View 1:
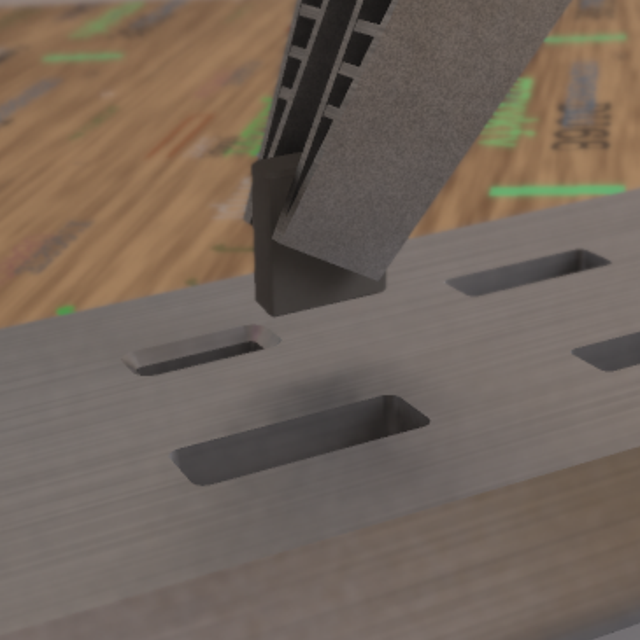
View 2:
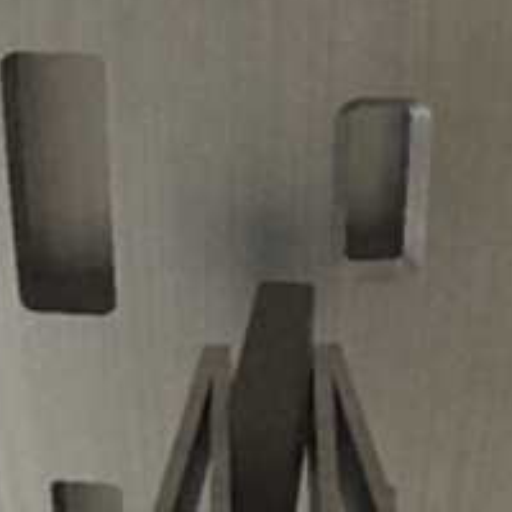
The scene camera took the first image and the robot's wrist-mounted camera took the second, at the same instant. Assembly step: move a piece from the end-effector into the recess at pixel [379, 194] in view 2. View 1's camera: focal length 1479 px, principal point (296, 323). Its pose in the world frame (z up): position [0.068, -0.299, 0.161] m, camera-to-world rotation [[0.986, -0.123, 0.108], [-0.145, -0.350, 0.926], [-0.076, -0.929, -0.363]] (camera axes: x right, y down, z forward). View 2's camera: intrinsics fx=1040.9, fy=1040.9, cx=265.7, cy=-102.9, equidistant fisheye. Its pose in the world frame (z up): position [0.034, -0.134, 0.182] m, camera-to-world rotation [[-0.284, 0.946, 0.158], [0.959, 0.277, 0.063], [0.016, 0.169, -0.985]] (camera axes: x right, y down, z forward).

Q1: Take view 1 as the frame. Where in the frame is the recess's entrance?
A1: (201, 349)
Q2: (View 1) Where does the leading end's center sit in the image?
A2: (321, 297)
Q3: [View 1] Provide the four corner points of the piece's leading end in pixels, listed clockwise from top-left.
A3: (259, 303), (367, 278), (382, 292), (273, 317)
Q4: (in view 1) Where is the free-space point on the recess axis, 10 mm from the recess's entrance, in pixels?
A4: (194, 282)
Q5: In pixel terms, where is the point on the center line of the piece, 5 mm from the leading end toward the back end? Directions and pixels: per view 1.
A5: (320, 264)
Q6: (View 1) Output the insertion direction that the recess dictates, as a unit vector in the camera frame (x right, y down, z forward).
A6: [0.08, 0.93, 0.36]
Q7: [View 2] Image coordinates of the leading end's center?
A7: (285, 349)
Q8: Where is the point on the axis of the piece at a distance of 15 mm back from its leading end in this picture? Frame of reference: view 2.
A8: (268, 439)
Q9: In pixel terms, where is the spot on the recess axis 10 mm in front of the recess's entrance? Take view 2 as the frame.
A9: (391, 239)
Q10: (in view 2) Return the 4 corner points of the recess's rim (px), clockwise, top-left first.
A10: (352, 114), (415, 113), (405, 268), (345, 269)
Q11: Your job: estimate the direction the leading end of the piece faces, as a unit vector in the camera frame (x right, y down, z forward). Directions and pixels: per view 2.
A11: [0.12, -0.17, 0.98]
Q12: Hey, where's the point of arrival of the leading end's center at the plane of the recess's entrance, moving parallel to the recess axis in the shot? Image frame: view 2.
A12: (283, 311)
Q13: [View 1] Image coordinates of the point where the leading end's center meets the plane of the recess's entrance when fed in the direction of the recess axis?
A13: (325, 348)
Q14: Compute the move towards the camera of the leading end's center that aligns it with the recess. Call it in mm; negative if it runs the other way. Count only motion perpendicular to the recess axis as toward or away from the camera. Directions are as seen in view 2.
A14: +12.7
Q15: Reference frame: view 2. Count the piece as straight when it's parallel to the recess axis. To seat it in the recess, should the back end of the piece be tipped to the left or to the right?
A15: right
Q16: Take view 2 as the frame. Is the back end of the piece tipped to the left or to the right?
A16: left
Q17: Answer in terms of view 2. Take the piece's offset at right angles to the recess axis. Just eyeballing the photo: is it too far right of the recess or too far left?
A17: It's too far left.
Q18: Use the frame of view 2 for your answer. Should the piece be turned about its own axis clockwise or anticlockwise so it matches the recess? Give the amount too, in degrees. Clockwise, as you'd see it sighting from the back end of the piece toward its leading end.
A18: 0°
